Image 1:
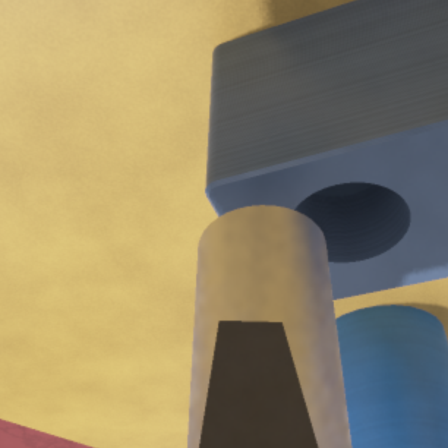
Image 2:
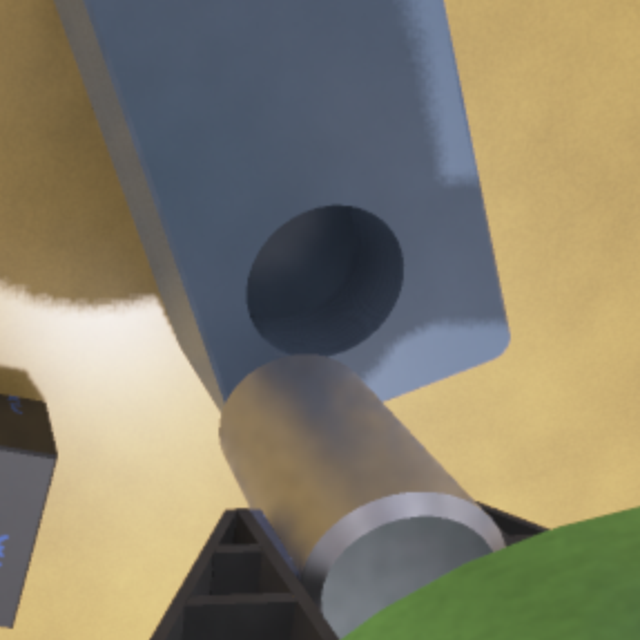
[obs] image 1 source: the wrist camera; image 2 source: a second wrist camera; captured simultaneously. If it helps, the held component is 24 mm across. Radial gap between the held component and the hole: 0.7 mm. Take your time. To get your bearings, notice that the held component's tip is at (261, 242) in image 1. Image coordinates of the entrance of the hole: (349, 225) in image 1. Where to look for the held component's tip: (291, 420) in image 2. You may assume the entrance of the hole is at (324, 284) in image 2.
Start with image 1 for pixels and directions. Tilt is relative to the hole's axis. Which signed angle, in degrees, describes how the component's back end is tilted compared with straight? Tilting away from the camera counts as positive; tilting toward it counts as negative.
-2°
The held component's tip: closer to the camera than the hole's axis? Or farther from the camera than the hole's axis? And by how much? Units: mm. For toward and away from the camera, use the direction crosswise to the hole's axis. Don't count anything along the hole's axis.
9.8 mm closer
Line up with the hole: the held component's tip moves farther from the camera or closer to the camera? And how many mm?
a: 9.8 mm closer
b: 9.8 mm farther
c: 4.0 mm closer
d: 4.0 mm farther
b
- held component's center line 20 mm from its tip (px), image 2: (331, 478)
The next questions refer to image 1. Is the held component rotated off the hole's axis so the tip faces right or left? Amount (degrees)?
1° left
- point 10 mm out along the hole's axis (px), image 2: (347, 303)
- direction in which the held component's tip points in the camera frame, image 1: [-0.01, -0.74, 0.67]
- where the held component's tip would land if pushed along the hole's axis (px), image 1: (260, 201)
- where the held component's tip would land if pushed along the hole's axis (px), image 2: (270, 393)
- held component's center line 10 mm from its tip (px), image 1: (263, 284)
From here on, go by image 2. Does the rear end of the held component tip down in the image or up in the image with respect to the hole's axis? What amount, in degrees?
0°
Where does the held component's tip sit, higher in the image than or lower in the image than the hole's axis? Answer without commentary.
lower
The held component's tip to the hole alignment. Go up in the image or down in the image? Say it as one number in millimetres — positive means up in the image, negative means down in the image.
19.1
